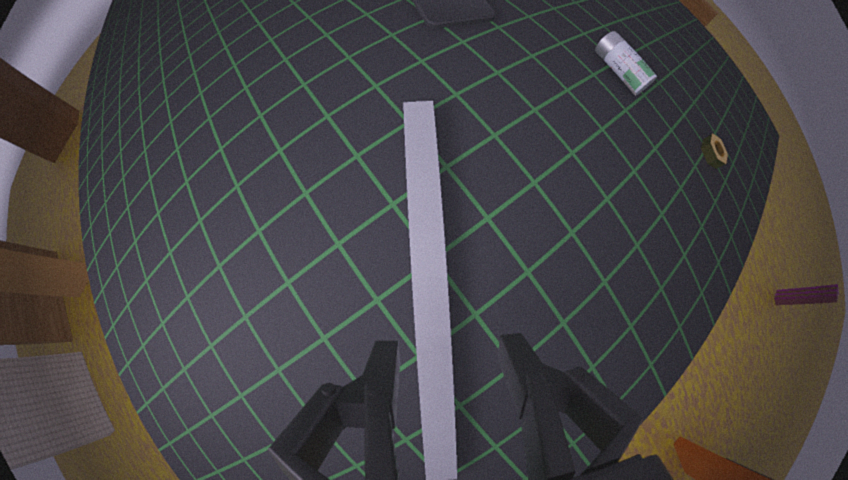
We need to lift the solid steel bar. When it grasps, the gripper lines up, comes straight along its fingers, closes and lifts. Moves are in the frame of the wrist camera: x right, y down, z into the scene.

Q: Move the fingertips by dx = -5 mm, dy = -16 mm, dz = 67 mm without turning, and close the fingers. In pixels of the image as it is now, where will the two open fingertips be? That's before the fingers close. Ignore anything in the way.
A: [399, 288] and [465, 285]

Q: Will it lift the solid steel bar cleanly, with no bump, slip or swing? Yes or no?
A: Yes

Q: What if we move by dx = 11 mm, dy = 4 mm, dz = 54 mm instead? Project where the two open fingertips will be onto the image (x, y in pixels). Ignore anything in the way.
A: [425, 325] and [493, 321]

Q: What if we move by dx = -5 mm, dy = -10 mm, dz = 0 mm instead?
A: [387, 330] and [489, 325]

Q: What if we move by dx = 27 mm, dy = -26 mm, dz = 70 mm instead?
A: [450, 271] and [513, 268]

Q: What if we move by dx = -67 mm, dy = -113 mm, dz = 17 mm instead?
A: [276, 111] and [350, 100]
